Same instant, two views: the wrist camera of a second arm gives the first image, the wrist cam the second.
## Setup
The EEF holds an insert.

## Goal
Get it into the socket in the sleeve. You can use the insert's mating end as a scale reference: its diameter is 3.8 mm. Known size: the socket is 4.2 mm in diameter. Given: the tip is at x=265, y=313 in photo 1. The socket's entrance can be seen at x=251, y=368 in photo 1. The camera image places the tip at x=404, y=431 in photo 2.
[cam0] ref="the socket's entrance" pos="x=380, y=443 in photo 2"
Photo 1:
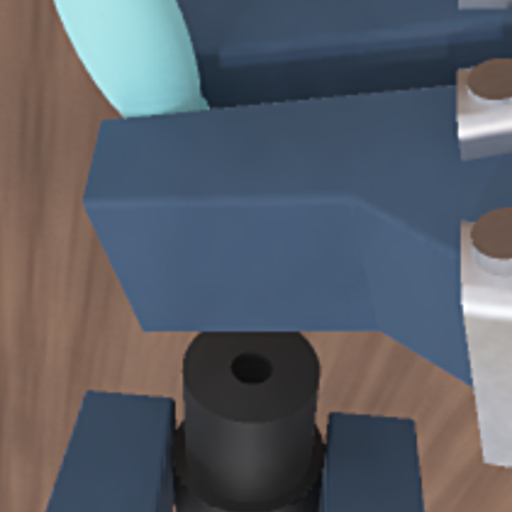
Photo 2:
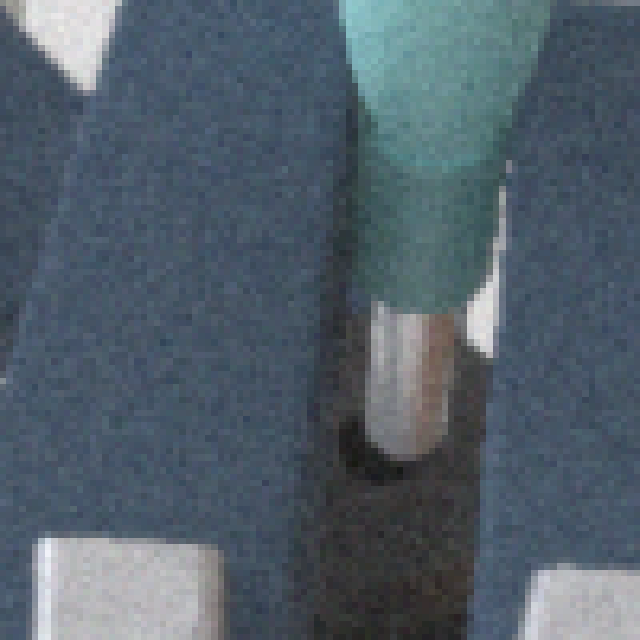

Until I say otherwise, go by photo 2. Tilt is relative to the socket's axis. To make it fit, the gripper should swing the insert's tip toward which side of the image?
Right
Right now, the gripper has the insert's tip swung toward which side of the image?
Left
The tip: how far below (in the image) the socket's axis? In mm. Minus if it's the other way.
1.1
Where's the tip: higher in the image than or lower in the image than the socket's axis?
Lower
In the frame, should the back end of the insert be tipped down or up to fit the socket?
down
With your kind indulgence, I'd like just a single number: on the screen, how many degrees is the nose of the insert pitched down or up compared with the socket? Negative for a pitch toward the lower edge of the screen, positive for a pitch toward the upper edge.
-21.1°
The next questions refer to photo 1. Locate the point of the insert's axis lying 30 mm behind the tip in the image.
x=134, y=42
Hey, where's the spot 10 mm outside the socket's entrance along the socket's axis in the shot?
x=254, y=299
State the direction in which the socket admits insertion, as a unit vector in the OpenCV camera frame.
[-0.13, 0.55, 0.82]
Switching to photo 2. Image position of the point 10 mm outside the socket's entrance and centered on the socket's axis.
x=376, y=391
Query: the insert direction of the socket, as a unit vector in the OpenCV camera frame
[-0.11, 0.33, 0.94]
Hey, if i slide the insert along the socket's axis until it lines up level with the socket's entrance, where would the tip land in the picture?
x=406, y=465
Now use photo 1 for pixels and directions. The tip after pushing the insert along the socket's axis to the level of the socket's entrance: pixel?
x=263, y=358
